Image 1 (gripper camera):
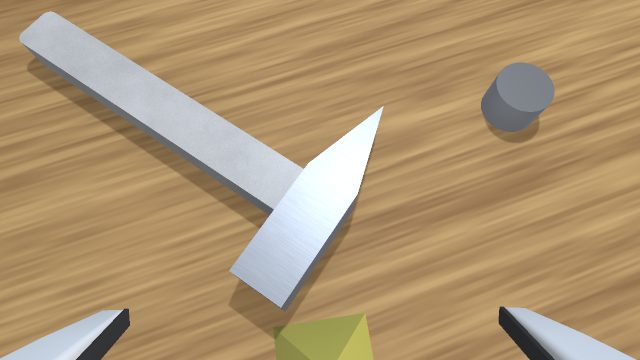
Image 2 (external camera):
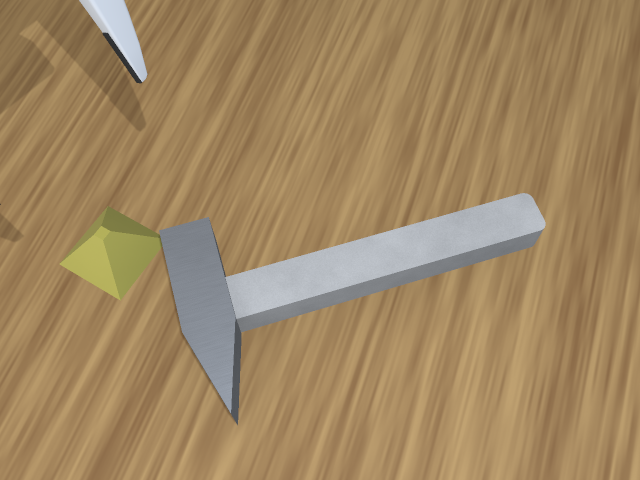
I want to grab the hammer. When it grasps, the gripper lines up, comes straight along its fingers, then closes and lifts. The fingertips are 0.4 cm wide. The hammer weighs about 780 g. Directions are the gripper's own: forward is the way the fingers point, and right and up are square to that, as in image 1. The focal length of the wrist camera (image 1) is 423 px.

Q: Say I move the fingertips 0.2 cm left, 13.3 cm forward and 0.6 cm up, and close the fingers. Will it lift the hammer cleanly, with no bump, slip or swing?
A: No.

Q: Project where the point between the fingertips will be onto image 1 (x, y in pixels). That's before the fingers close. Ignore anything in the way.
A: [311, 186]

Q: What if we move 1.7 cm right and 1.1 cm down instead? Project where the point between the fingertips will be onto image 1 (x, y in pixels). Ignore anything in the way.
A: [386, 358]

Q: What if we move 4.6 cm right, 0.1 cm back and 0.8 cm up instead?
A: [516, 281]

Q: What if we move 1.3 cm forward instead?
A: [315, 291]
